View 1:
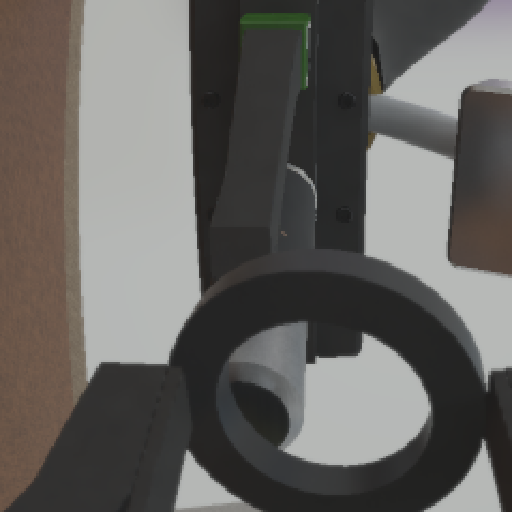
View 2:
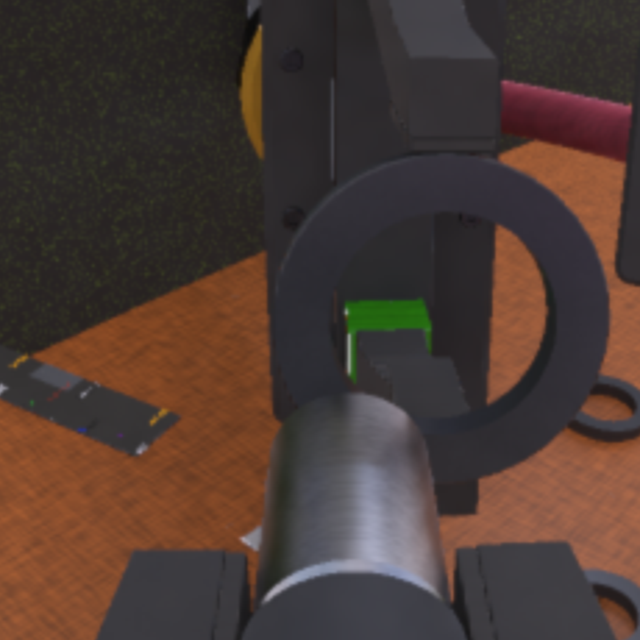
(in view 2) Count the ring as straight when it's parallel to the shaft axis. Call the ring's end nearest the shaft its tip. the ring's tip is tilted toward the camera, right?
yes

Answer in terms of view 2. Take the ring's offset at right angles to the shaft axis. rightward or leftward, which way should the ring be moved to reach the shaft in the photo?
leftward

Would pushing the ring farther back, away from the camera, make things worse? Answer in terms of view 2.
No

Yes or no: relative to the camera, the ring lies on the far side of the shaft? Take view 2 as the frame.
No

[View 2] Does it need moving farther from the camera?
Yes.

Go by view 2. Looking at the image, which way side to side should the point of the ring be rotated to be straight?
Left
